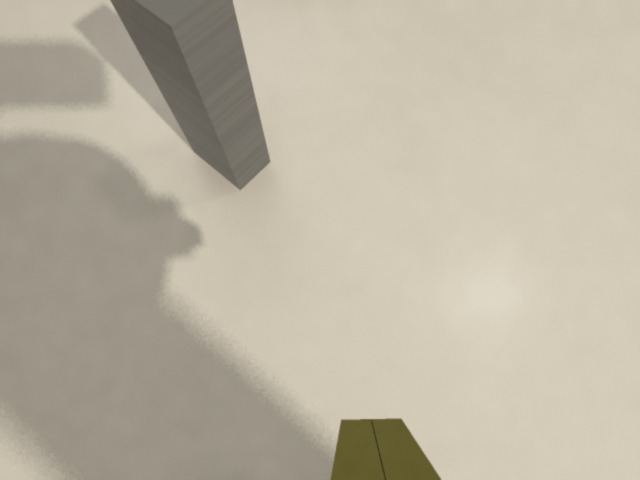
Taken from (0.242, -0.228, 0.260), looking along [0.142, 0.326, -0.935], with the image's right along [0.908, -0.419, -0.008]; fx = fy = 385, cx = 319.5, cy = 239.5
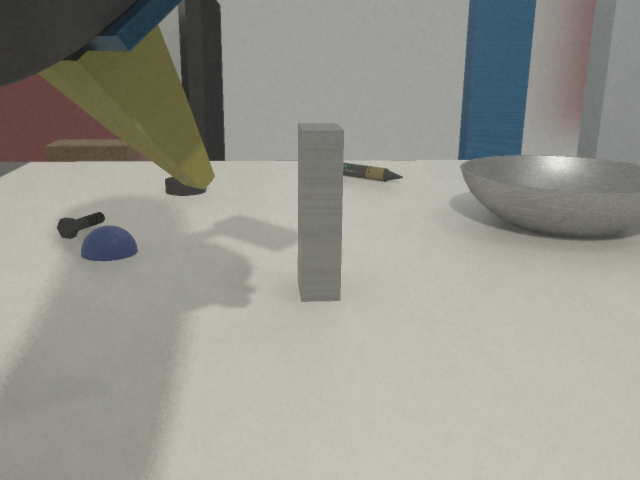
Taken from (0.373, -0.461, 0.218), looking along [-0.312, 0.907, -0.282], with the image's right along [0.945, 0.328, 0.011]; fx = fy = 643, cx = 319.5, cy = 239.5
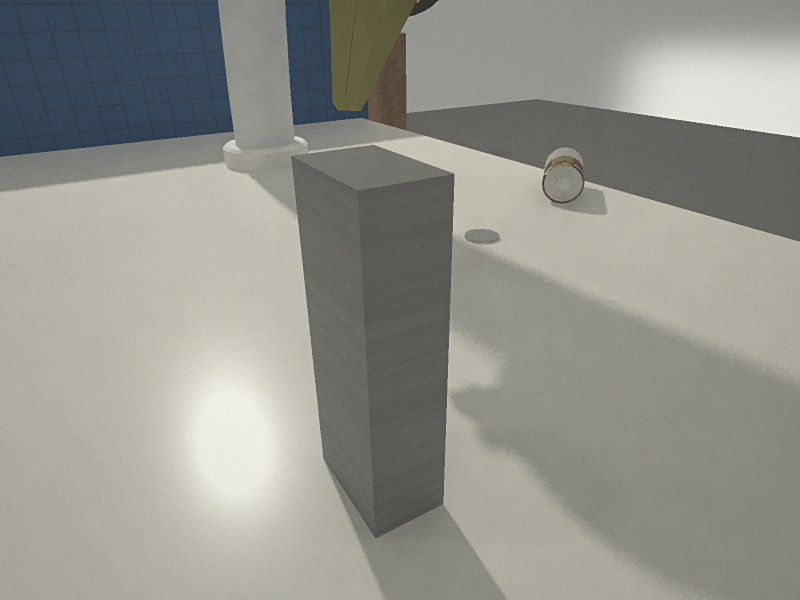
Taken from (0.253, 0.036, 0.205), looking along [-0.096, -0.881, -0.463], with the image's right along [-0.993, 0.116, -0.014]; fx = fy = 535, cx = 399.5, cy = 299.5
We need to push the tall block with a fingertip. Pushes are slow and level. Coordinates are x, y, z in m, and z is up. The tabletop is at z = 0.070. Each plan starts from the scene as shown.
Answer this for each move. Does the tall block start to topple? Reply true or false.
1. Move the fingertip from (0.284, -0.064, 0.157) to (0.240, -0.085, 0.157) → true
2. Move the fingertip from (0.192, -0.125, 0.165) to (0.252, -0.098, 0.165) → true
